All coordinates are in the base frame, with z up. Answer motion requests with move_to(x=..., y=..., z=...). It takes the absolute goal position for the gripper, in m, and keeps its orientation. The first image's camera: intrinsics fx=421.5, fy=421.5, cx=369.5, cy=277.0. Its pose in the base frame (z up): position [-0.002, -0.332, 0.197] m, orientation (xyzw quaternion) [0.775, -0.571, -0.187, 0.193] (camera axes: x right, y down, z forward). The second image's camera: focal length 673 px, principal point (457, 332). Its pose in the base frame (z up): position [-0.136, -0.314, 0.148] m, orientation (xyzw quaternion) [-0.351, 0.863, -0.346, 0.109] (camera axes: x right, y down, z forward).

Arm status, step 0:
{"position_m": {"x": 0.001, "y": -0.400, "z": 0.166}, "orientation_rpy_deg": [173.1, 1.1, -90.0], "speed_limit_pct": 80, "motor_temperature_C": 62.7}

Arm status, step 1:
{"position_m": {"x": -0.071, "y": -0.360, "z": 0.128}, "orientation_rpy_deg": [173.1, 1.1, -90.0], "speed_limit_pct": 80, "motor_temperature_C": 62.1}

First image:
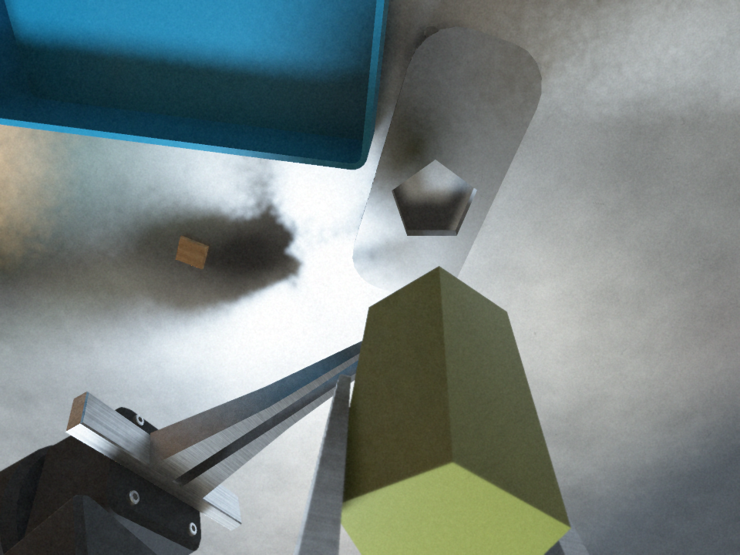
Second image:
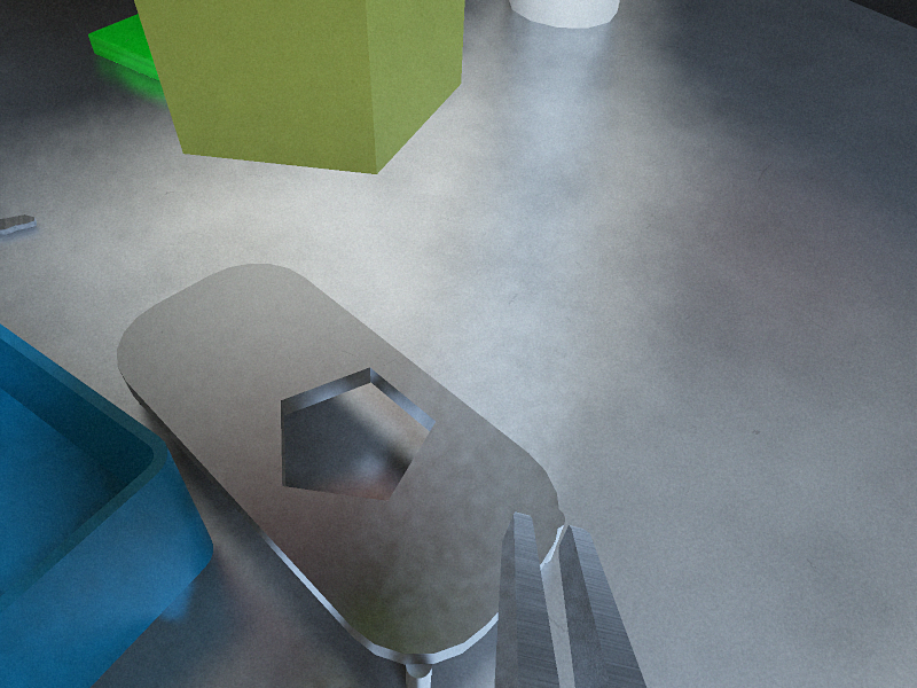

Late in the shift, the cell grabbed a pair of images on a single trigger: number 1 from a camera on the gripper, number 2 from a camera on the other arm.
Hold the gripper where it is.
move_to(x=-0.071, y=-0.360, z=0.128)

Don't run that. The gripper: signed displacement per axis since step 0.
{"x": -0.072, "y": 0.040, "z": -0.038}

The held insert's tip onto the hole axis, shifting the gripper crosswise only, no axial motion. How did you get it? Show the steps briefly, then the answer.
Now at {"x": -0.071, "y": -0.360, "z": 0.128}
Move by {"x": 0.004, "y": -0.003, "z": 0.000}
x: -0.071 + 0.004 = -0.067
y: -0.360 - 0.003 = -0.363
z: 0.128 + 0.000 = 0.128
Final answer: move_to(x=-0.067, y=-0.363, z=0.128)
